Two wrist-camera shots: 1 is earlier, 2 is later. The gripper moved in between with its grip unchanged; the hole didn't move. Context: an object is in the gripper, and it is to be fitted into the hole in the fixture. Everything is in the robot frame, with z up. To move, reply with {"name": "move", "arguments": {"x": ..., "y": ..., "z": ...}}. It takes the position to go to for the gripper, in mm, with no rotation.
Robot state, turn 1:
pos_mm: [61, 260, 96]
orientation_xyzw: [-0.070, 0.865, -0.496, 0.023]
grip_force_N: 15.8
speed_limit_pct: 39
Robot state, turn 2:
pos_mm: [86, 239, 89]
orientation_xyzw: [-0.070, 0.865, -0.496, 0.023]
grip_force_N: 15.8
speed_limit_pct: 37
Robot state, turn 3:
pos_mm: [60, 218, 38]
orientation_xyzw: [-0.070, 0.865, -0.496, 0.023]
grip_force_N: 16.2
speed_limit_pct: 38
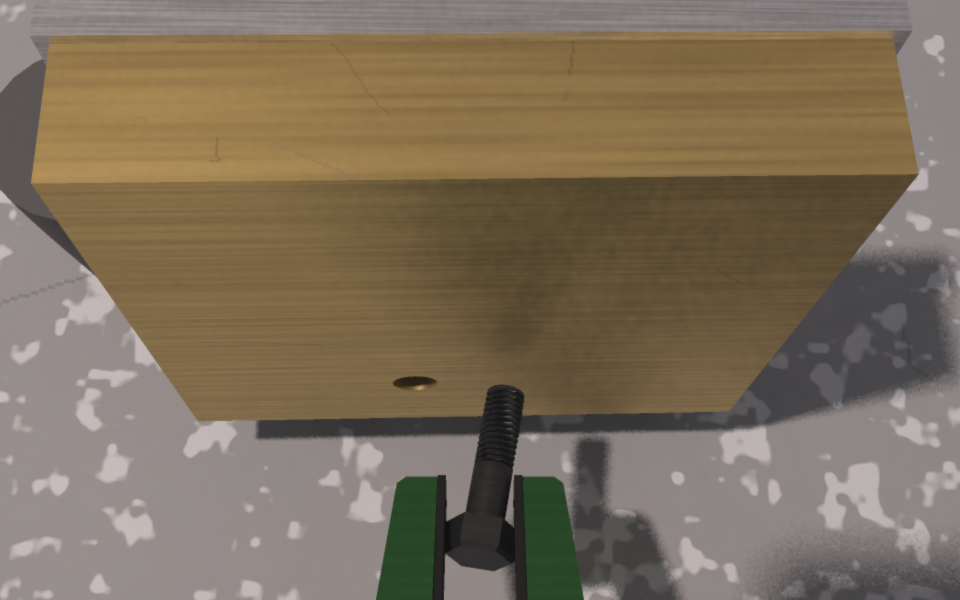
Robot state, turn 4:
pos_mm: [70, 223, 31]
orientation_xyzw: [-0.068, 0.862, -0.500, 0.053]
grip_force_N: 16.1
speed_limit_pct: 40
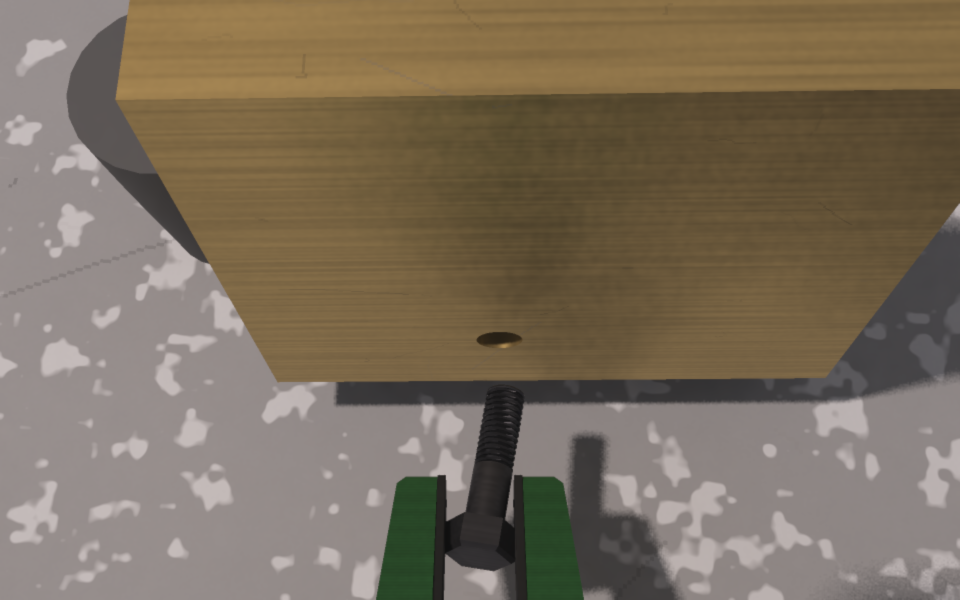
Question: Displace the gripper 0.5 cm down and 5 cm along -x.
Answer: {"name": "move", "arguments": {"x": 20, "y": 223, "z": 26}}
